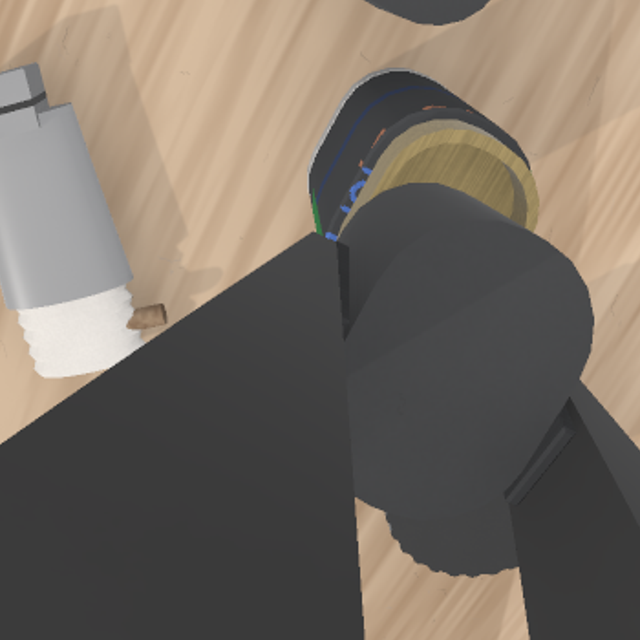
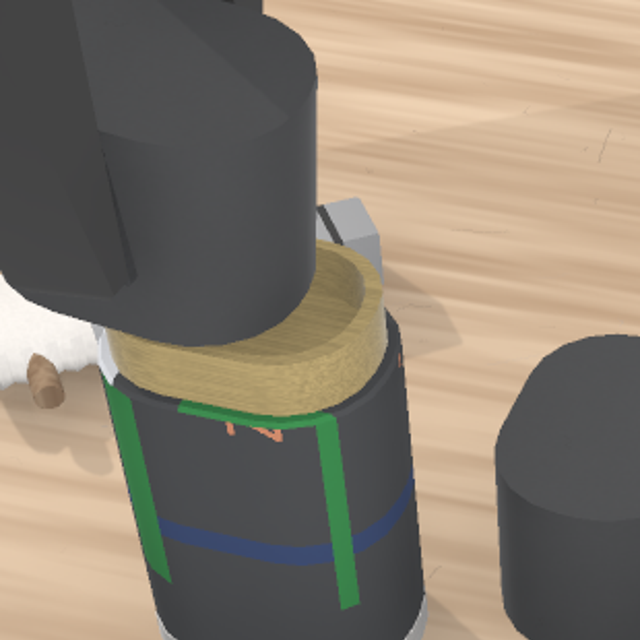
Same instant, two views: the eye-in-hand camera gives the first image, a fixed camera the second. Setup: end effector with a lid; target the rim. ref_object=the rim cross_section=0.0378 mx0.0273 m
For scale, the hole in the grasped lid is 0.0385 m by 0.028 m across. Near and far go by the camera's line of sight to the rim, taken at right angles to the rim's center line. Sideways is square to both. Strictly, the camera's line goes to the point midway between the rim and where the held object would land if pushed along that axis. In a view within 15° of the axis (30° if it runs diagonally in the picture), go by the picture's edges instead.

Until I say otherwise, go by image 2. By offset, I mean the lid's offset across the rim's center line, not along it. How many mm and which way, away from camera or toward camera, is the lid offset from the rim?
5.9 mm away from the camera.

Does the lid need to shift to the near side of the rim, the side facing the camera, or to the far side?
near

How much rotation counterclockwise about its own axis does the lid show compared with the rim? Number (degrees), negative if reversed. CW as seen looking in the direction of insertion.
0

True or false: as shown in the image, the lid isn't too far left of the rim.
False

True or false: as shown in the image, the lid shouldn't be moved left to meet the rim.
True

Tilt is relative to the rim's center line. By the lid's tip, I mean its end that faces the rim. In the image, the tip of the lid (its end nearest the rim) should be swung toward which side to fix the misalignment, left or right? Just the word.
right

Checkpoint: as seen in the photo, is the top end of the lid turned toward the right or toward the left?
right

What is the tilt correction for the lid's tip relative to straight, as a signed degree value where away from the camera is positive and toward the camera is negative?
-3°

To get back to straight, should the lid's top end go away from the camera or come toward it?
Away
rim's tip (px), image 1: (439, 241)
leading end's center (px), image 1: (407, 308)
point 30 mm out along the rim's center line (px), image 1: (482, 312)
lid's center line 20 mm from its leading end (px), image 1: (436, 349)
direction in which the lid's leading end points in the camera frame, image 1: [-0.14, -0.29, 0.95]
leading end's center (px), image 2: (157, 257)
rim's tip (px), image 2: (241, 290)
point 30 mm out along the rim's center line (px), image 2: (210, 100)
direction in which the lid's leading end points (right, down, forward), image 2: [-0.13, 0.69, 0.72]
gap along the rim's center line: 3.2 mm
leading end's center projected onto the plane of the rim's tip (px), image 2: (161, 275)
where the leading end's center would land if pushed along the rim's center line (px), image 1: (404, 301)
